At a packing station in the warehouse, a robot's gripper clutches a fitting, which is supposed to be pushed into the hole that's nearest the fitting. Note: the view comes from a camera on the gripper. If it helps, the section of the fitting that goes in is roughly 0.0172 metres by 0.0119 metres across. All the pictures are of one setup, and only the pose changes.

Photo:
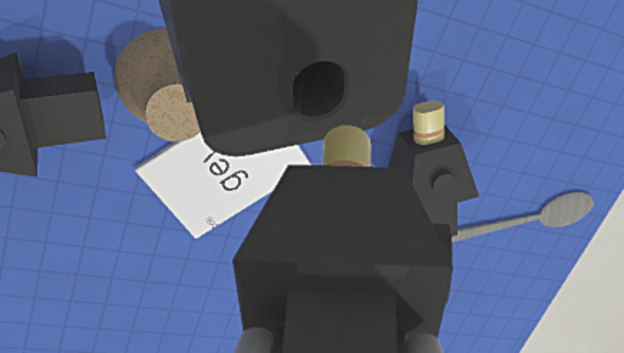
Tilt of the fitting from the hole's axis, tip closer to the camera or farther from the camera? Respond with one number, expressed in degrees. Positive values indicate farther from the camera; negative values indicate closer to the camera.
10.4

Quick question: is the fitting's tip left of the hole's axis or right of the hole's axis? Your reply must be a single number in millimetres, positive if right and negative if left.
0.6

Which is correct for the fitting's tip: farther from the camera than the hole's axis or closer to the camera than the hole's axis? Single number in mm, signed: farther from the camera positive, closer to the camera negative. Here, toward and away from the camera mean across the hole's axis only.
2.4
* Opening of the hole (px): (319, 92)

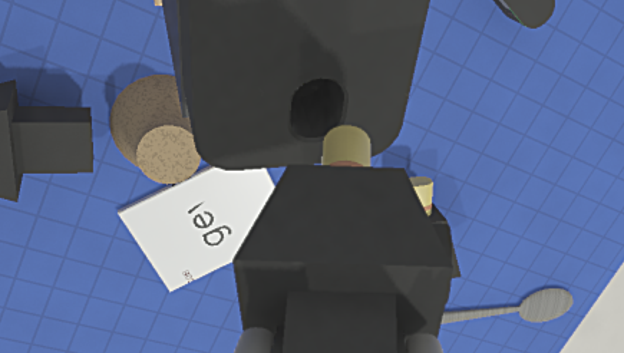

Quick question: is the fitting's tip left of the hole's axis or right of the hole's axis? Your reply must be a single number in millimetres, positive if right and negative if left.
3.5

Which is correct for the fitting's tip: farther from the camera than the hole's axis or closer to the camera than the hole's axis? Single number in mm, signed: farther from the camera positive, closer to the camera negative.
2.4
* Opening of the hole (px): (317, 111)

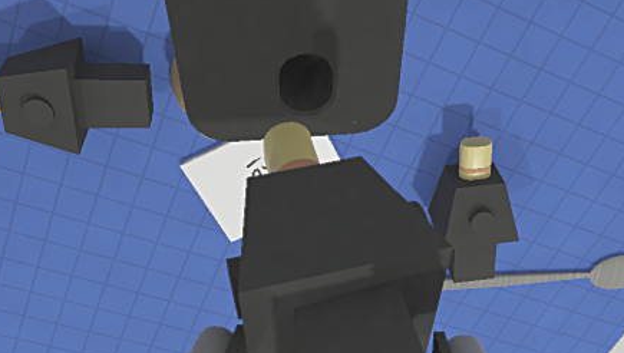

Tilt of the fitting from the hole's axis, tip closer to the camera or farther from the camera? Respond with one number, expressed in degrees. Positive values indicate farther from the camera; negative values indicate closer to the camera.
-2.1

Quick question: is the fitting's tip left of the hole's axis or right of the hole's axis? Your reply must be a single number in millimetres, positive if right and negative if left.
-6.9

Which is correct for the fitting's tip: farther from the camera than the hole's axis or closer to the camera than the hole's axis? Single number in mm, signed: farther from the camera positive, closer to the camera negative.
0.5
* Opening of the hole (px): (306, 86)

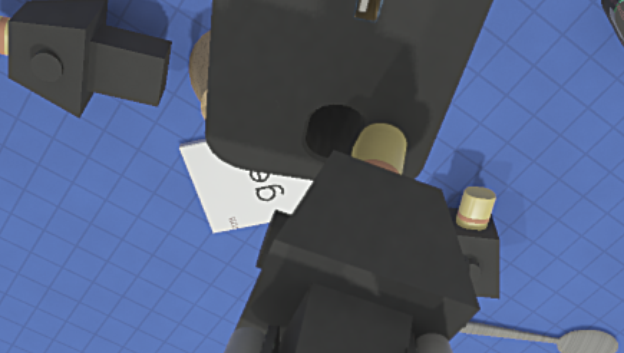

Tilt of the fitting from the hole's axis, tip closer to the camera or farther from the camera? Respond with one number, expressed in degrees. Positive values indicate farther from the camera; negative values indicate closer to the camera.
1.3

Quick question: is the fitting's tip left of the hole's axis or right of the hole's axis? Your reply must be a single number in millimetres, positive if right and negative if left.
11.4

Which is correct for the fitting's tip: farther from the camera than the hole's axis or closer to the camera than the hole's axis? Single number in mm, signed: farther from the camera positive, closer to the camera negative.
0.4
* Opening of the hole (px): (334, 135)

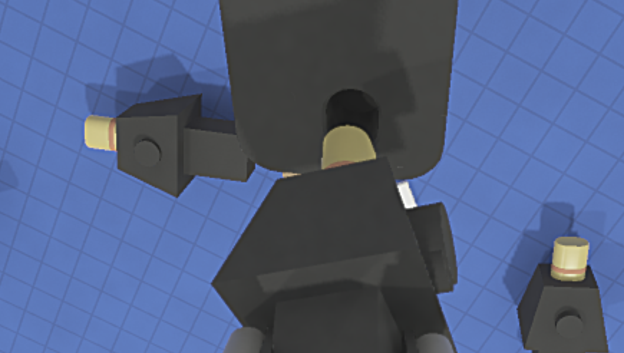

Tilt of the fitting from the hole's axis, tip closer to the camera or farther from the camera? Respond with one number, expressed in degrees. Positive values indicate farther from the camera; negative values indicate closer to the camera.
-6.4

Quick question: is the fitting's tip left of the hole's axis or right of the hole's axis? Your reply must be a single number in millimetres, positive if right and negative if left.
0.9

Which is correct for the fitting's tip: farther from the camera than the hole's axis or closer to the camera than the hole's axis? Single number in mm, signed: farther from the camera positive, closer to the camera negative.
-1.9
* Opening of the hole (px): (351, 122)
